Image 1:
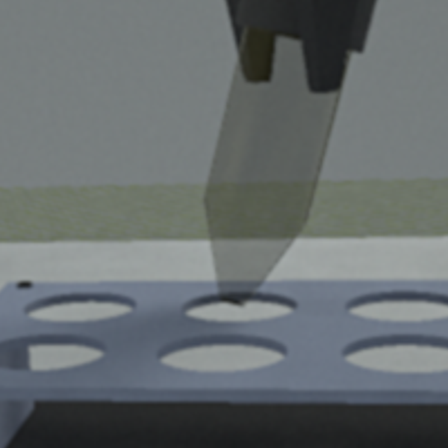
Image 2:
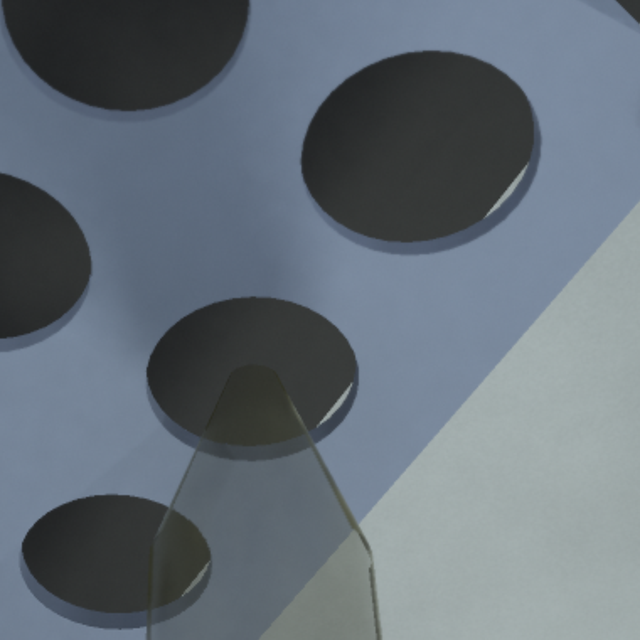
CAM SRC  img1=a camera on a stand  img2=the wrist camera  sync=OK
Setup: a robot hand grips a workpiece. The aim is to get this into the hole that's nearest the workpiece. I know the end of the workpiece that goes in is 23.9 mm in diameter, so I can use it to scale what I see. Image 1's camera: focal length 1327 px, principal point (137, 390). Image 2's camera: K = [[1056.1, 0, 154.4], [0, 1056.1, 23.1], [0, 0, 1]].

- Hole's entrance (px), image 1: (239, 305)
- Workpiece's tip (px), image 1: (232, 302)
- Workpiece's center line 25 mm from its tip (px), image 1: (259, 195)
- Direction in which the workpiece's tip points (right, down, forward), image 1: [-0.22, 0.95, 0.24]
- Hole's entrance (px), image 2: (251, 382)
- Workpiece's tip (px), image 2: (253, 378)
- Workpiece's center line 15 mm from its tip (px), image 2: (257, 498)
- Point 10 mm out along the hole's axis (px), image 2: (257, 444)
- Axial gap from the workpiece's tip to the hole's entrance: 1 mm
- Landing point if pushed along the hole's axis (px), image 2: (253, 372)
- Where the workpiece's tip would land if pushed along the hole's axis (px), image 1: (232, 306)
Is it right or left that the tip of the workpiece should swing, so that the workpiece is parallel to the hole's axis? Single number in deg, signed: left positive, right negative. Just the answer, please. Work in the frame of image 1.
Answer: -15
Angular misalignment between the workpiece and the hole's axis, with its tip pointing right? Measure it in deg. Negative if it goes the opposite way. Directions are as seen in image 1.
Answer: -15
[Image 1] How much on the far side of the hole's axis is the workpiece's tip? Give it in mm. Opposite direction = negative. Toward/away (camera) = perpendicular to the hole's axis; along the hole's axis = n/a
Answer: -1
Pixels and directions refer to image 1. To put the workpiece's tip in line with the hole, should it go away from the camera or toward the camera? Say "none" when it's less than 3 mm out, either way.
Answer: none
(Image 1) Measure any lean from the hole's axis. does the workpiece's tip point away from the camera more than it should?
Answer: no
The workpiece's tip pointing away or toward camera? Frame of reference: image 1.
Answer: toward
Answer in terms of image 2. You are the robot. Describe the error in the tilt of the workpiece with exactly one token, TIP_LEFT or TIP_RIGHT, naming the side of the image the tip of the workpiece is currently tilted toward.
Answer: TIP_RIGHT
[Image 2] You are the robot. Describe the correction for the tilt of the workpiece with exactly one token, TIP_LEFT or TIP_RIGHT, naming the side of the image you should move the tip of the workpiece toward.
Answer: TIP_LEFT
